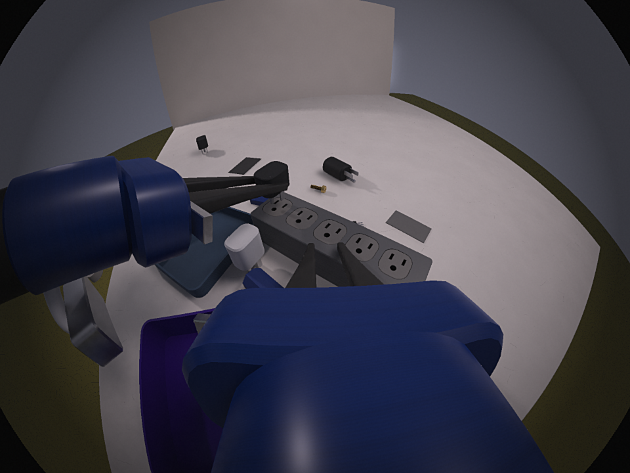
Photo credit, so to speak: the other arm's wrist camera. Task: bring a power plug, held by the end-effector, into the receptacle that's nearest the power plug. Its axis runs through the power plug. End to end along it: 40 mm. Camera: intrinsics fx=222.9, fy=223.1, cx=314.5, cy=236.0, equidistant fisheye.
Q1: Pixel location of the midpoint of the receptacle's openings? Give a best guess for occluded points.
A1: x=277, y=206
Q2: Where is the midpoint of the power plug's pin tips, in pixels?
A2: x=275, y=199
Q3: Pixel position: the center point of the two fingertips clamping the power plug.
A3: x=275, y=182
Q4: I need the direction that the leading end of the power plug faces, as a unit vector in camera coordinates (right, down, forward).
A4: [0.01, 0.65, 0.76]
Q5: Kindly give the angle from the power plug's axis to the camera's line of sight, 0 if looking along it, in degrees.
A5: 51
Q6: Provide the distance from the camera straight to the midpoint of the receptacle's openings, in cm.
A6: 25.2 cm
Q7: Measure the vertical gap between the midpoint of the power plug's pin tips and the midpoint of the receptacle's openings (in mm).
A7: 7.2
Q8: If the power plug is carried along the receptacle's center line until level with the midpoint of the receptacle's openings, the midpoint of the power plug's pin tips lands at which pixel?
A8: x=276, y=204
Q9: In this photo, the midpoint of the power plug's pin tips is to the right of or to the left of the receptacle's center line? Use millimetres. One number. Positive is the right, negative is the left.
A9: -0.8
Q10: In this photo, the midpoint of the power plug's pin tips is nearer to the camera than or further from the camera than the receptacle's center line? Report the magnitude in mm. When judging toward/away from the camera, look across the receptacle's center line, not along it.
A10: 2.8 mm further
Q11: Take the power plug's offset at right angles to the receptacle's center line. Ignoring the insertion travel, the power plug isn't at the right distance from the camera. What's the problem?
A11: It's too far from the camera.
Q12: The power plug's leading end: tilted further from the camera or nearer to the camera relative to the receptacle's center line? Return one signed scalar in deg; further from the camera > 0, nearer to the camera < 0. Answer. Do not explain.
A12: +3
